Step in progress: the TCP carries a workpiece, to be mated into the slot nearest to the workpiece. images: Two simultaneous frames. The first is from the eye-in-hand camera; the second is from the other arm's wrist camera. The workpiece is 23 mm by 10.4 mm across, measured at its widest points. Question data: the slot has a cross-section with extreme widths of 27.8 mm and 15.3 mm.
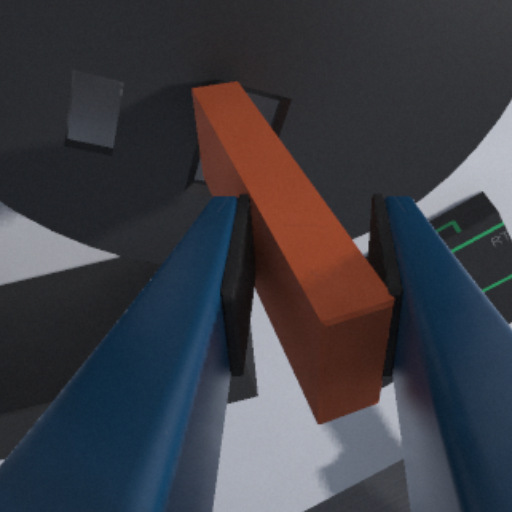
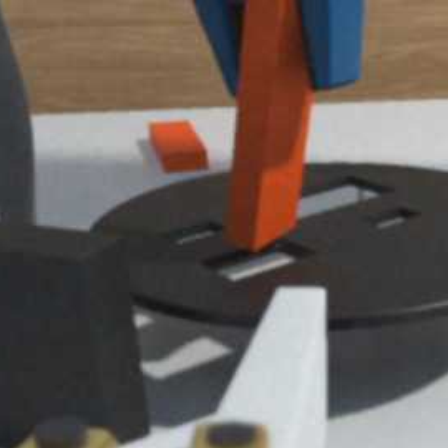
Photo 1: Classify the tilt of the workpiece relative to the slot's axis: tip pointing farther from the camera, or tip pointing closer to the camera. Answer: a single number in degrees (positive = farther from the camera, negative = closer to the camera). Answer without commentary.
-2
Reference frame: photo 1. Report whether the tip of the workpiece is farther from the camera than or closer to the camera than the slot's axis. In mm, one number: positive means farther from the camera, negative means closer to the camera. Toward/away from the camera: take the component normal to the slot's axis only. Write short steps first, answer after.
Photo 1: tip at (219, 129), slot at (236, 147)
Photo 2: tip at (260, 234), slot at (258, 257)
Let g be the gap along the axis, d the offset away from photo 1's camera, and s the offset to the right in photo 1
s ≈ -3.7 mm
In photo 1 it looks -4.4 mm out along the axis: 0.47 g + 0.88 d + 0.02 s = -4.4
In photo 2 it looks 7.0 mm out along the axis: 0.94 g - 0.28 d - 0.2 s = 7.0
Solving: g = 4.5 mm, d = -7.3 mm
So: -7.3
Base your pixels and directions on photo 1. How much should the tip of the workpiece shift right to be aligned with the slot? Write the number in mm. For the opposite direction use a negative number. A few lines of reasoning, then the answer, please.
Tip at (219, 129), slot at (236, 147)
Gap along the axis ≈ 4.5 mm
Pushed straight in, it lands at (218, 121)
Its miss has a component of 15.2 px left
Scale that way ≈ 4.1 px/mm
Offset = 15.2 / 4.1 = 3.7 mm
So: 3.7
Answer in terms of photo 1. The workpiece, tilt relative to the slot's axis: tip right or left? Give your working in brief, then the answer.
Tip at (219, 129)
50 mm back along its center line: (295, 264)
If it were straight, that would be at (228, 268)
The difference has a component of 67.8 px right
At about 6.04 px/mm, that's 67.8 / 6.04 = 11.2 mm
Its back end leans asin(11.2 / 50) = 13° that way, so its tip points left
So: Left
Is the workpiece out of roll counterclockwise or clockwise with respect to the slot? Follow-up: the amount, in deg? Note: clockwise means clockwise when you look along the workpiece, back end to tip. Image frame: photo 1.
Counterclockwise, 19 degrees
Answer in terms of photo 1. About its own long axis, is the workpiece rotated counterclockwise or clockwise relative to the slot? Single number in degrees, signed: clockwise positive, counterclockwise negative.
-19
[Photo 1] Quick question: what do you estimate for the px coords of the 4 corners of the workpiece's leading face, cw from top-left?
(193, 89), (234, 82), (241, 165), (204, 172)
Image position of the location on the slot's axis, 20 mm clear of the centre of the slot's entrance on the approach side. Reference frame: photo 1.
(241, 190)
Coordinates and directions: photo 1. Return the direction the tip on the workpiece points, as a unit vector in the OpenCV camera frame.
[-0.38, -0.58, 0.72]
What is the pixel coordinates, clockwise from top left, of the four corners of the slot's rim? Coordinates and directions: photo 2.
(204, 262), (279, 240), (310, 252), (235, 276)
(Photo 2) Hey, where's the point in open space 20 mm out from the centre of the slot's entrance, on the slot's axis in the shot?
(253, 192)
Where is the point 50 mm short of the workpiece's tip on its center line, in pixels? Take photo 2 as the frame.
(279, 72)
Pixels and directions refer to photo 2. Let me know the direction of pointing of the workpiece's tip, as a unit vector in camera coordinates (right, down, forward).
[-0.17, 0.79, 0.59]
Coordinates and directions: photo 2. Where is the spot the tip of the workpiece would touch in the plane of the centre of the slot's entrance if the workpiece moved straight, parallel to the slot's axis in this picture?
(261, 248)
